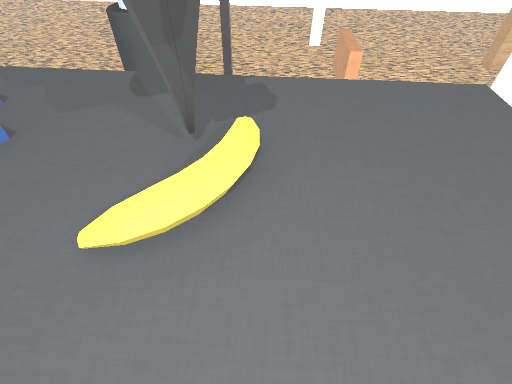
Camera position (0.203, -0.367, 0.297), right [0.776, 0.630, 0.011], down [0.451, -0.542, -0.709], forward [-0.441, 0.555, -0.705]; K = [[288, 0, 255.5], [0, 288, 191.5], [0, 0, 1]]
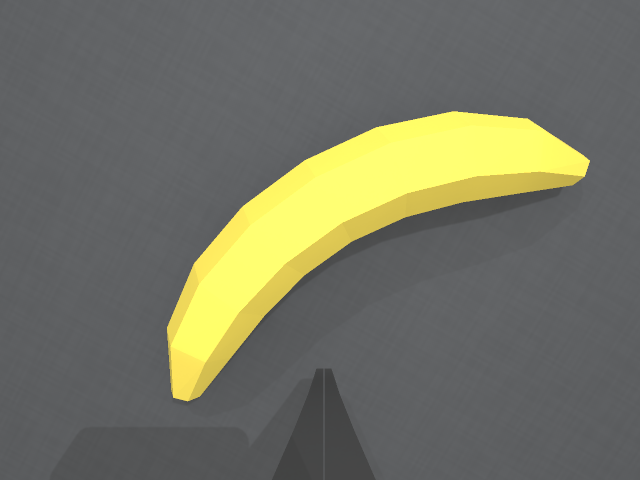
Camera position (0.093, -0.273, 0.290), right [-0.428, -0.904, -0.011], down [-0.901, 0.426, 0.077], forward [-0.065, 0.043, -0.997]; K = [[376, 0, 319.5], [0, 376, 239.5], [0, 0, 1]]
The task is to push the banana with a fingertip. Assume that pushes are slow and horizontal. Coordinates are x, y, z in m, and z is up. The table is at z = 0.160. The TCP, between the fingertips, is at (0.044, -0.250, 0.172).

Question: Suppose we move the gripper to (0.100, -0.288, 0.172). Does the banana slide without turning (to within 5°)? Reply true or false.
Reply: true
